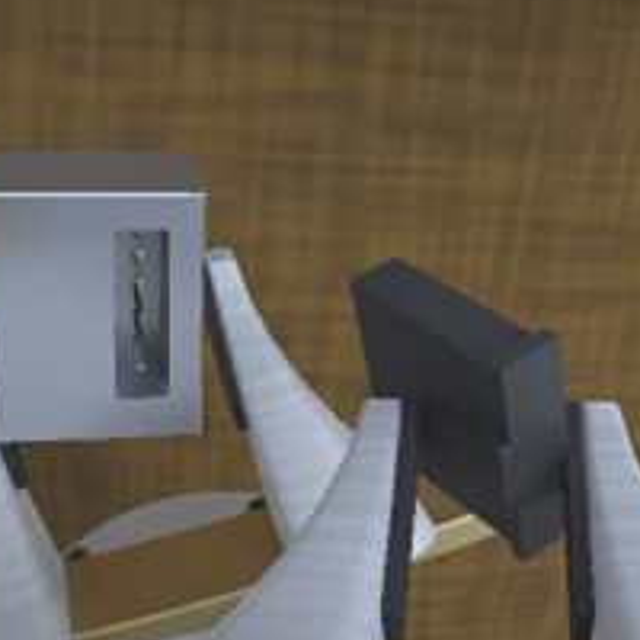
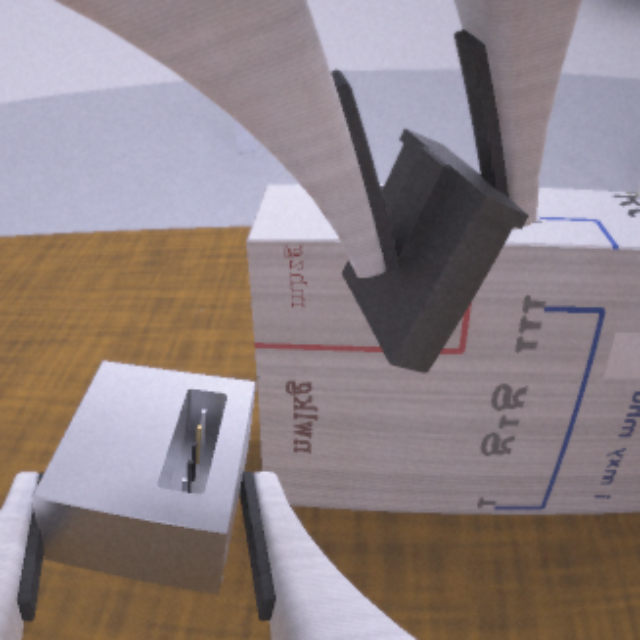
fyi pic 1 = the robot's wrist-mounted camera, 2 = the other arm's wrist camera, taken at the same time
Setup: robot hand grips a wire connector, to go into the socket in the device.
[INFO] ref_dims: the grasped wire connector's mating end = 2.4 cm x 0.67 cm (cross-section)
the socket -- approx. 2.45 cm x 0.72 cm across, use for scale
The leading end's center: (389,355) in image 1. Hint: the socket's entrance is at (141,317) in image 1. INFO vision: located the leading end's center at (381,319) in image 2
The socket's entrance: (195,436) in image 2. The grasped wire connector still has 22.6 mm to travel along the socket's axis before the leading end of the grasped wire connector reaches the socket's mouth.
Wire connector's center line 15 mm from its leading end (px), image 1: (473,412)
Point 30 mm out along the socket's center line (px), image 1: (170,450)
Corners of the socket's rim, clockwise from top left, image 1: (112,229), (170,228), (169,396), (116,399)
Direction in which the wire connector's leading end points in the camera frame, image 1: [-0.64, -0.22, 0.74]
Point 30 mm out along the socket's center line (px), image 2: (202,271)
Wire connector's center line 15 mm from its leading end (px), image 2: (428,232)
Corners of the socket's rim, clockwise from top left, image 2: (187,388), (228,393), (203,495), (155,487)
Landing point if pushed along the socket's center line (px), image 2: (354,435)
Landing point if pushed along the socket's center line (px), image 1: (337,272)

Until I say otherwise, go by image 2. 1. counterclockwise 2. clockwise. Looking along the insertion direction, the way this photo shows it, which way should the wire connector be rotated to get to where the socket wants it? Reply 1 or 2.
2

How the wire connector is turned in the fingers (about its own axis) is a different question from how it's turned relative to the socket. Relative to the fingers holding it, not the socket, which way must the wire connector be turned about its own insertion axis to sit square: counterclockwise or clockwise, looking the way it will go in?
Clockwise

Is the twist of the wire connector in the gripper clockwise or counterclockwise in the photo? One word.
counterclockwise

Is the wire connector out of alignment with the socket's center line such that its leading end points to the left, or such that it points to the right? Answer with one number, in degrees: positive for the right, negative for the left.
-17

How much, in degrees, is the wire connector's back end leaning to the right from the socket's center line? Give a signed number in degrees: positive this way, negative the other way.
17
